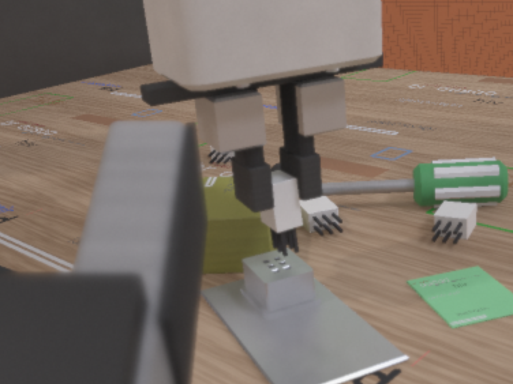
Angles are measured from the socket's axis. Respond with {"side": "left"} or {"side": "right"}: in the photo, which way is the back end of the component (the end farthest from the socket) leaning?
{"side": "left"}
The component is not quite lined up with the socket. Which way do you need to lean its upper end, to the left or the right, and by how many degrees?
To the right, 3°
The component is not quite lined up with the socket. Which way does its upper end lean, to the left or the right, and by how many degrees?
To the left, 3°
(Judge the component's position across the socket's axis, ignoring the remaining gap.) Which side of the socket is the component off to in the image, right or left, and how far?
Right, 4.2 mm
